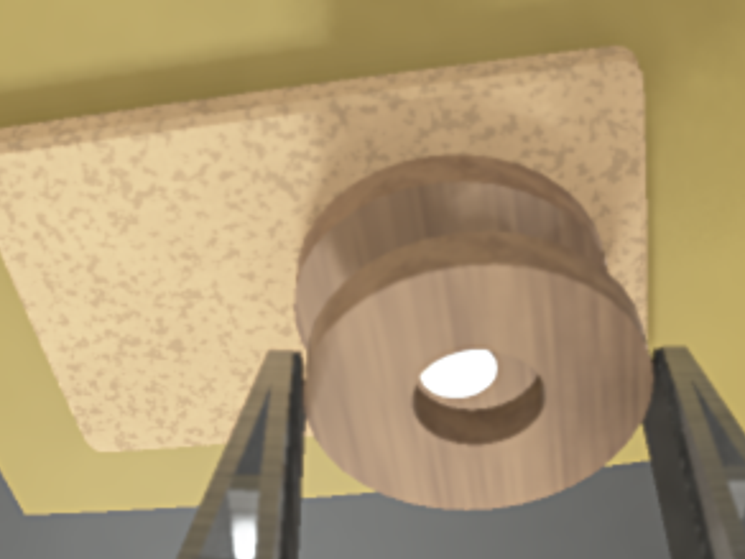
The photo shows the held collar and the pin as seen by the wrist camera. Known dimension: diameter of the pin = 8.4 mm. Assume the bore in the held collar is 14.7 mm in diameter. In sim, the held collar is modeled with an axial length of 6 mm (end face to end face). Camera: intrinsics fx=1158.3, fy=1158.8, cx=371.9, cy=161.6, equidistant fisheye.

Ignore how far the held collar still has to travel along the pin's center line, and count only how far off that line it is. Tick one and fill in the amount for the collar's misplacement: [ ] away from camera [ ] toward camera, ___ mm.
Toward camera, 1 mm

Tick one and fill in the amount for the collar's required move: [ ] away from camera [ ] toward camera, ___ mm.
Away from camera, 1 mm

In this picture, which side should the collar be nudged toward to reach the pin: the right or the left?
It should be nudged toward the left.
